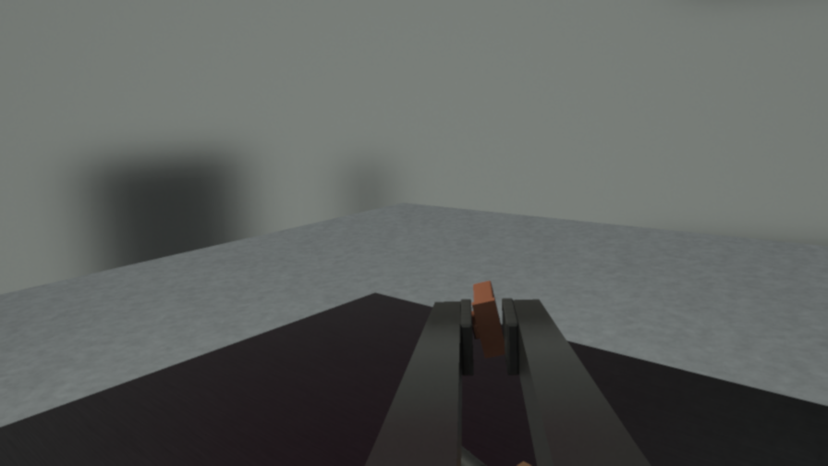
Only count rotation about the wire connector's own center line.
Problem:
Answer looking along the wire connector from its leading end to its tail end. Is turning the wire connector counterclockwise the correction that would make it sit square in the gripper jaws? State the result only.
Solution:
yes
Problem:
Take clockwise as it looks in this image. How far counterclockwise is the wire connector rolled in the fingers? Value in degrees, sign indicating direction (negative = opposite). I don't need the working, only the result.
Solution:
11.2
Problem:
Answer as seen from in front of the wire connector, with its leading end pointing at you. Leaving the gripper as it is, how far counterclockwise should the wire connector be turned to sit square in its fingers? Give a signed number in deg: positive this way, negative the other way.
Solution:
11.2
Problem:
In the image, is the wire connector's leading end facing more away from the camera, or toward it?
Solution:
away
